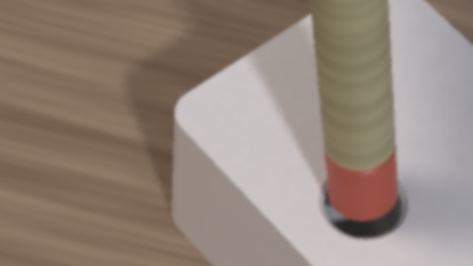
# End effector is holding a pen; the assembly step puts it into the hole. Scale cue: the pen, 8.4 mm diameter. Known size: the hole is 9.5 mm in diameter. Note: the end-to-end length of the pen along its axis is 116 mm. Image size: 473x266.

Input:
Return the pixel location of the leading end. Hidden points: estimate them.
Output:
(363, 195)
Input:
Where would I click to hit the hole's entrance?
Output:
(363, 202)
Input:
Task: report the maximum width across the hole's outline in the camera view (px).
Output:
79
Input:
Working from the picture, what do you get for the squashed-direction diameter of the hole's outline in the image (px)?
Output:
66
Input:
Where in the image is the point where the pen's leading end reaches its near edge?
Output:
(359, 218)
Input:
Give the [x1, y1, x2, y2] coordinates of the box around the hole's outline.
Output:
[324, 169, 402, 235]
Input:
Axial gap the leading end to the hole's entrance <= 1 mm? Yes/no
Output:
Yes
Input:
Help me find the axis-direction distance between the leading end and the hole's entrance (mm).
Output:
0.6
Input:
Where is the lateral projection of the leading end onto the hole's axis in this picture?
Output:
(363, 199)
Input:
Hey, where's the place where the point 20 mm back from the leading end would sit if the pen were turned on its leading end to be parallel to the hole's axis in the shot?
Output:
(378, 101)
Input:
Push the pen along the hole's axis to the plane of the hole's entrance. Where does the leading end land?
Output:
(363, 198)
